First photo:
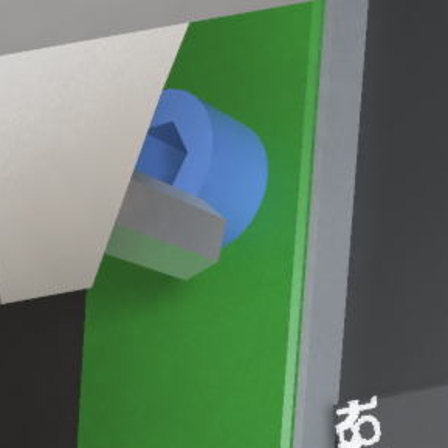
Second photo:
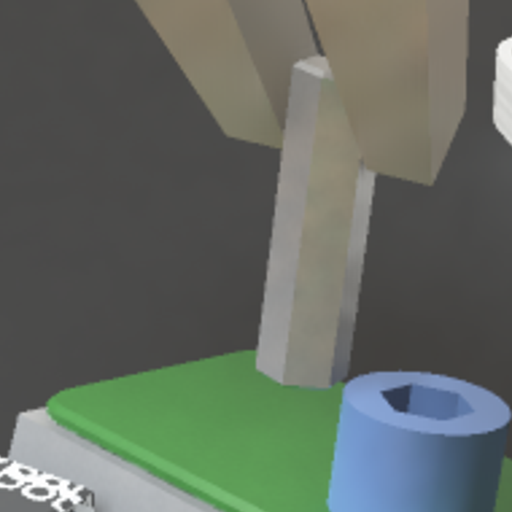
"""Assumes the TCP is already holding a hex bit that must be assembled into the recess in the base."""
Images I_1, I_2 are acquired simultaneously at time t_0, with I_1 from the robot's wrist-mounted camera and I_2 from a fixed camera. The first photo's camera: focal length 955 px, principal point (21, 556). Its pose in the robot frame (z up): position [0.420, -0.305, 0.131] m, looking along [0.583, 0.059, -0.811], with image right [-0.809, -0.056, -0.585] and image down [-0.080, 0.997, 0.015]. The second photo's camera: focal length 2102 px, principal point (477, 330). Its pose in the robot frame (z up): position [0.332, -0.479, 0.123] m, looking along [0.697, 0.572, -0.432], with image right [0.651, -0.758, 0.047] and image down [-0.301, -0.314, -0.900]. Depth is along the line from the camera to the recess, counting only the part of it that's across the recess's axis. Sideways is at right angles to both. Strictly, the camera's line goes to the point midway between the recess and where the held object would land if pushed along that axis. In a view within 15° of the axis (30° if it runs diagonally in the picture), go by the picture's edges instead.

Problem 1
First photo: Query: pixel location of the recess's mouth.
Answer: (154, 161)
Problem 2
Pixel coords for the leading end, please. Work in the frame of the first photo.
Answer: (196, 241)
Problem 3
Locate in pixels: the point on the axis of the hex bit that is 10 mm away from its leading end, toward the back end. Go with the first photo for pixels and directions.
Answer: (147, 222)
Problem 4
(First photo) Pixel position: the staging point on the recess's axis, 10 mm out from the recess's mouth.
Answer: (104, 138)
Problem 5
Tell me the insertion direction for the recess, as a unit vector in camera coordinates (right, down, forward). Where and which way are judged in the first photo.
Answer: [0.71, 0.00, 0.70]
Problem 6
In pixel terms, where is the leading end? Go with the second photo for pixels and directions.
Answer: (300, 377)
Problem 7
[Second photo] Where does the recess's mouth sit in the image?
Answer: (427, 401)
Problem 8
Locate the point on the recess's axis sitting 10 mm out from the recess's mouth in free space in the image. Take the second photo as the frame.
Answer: (441, 313)
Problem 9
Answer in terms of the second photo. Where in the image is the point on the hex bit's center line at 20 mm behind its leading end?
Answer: (324, 197)
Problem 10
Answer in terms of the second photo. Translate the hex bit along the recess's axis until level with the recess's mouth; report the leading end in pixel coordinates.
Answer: (300, 378)
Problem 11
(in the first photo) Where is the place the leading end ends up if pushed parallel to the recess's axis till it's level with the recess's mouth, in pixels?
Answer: (197, 241)
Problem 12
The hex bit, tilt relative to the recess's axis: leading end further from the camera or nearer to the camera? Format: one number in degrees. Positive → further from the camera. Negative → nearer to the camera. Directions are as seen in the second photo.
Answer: 0
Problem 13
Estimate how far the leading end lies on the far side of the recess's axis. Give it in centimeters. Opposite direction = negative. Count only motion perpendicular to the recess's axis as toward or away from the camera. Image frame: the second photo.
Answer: 0.15
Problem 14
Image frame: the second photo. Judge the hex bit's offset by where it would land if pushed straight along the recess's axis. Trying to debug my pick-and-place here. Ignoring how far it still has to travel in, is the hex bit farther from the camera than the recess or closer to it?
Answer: Farther
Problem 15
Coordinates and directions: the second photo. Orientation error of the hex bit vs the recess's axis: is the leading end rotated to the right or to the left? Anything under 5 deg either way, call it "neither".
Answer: neither
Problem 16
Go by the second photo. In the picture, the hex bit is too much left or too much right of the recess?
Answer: Too much left
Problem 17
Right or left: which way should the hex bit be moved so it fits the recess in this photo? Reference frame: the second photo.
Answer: right
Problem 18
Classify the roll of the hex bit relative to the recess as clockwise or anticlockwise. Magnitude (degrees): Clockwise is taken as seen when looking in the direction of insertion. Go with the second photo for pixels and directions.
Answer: 20 deg anticlockwise
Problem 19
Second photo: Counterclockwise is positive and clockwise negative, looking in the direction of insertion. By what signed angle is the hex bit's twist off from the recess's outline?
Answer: +20°
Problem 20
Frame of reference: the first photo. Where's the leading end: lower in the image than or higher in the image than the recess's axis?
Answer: Lower
